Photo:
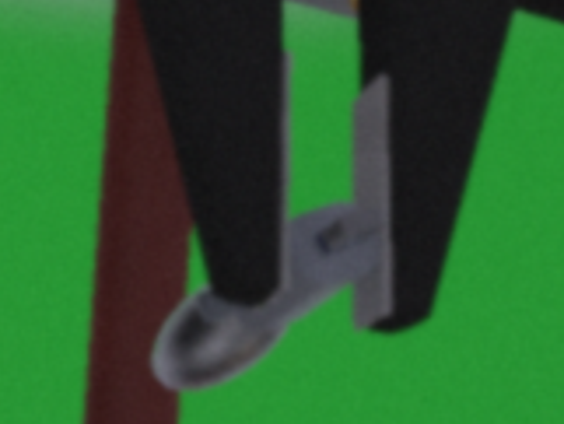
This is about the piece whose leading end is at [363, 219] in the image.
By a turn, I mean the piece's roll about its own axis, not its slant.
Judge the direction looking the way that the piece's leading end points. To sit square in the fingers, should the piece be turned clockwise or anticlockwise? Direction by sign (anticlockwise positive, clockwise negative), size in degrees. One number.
29.1
